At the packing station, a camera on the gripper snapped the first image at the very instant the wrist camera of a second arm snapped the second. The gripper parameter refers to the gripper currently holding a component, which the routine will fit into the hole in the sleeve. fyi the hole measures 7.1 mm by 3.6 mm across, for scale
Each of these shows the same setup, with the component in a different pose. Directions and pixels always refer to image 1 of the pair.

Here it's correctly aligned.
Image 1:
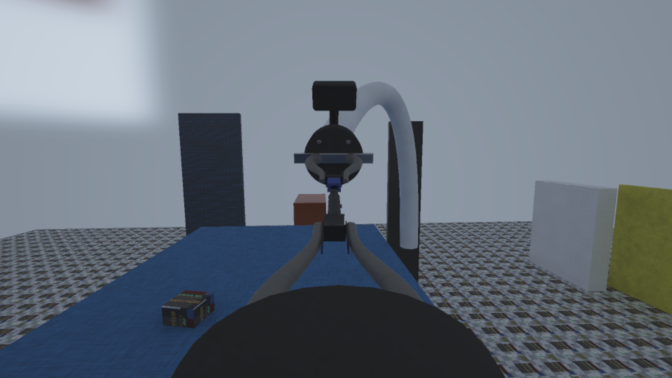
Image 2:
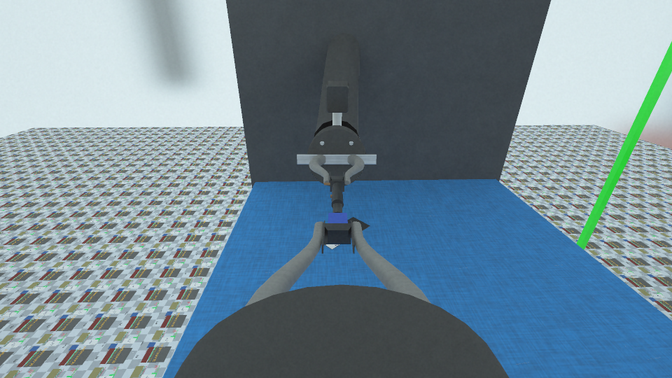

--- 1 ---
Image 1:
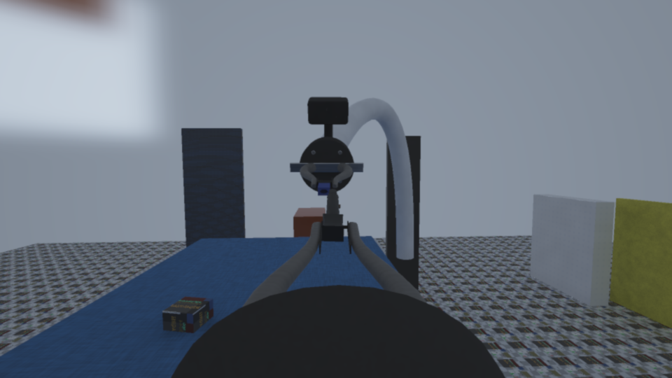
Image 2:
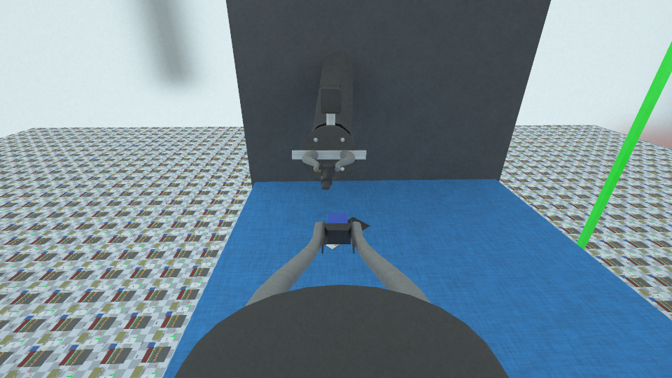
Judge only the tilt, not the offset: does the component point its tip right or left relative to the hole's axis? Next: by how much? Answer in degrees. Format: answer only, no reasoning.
left, 0.1 deg

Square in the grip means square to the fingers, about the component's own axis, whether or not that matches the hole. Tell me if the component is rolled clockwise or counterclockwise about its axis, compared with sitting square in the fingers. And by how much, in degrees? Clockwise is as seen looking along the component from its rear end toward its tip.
clockwise, 2.1 deg

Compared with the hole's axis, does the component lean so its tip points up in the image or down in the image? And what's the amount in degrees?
up, 2.9 deg

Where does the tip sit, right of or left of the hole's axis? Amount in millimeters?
right, 8.2 mm

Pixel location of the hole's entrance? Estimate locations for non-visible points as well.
(323, 191)

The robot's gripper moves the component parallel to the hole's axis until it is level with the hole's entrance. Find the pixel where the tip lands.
(332, 181)
